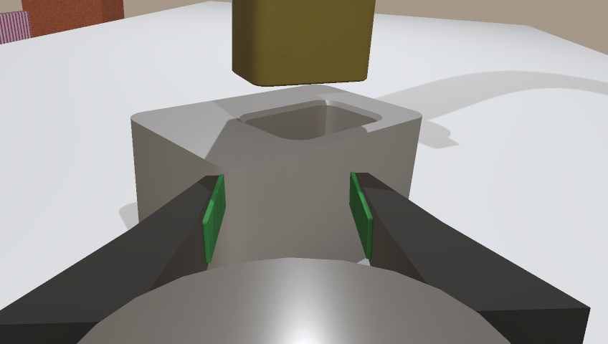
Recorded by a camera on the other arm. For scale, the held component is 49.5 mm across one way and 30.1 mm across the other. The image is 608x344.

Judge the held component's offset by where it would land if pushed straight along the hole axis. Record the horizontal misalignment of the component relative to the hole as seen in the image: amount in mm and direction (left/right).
7 mm left
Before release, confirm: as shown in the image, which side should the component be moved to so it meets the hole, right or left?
Right
